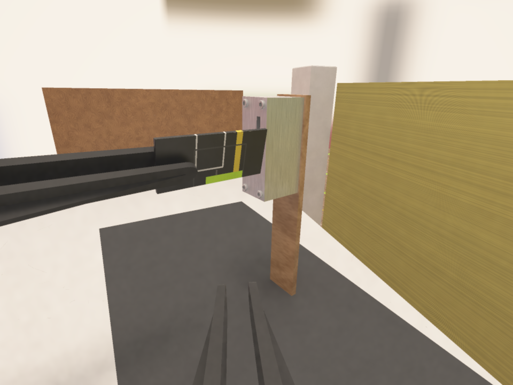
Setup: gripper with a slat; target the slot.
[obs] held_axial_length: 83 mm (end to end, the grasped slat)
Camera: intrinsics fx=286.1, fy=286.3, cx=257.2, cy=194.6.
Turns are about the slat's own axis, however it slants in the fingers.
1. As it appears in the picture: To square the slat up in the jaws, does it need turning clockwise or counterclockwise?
Clockwise

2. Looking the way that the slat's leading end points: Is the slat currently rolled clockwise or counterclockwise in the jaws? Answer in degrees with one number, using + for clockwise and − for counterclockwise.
-27
